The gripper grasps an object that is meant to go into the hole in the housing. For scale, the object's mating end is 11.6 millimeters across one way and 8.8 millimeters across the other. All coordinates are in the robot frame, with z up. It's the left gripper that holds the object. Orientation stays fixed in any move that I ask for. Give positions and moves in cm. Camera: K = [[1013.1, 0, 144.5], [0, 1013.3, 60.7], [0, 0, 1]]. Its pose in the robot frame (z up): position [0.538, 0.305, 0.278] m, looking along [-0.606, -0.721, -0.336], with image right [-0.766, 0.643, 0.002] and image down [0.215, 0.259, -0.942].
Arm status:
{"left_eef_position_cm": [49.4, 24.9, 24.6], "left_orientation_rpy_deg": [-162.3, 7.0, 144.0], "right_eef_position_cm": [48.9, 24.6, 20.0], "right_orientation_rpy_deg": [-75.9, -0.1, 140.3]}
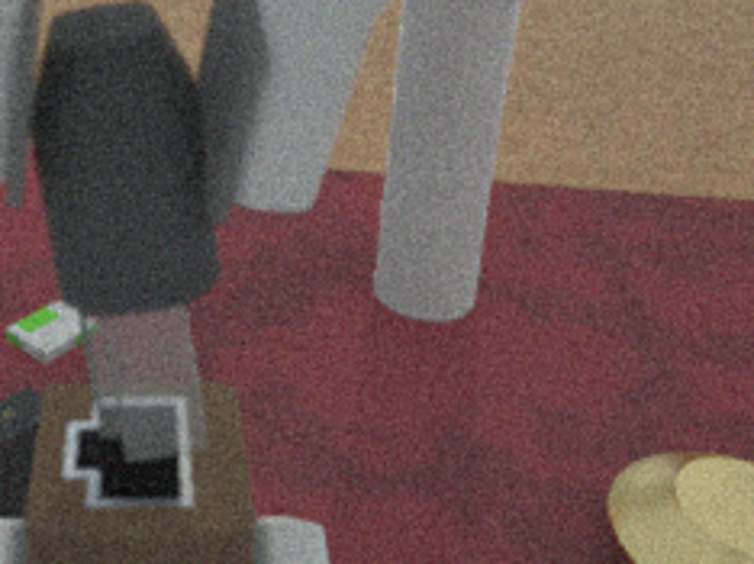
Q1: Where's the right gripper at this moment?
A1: [48.9, 24.6, 20.0]

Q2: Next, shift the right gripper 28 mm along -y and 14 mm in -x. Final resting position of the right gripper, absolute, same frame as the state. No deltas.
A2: [47.5, 21.8, 20.0]
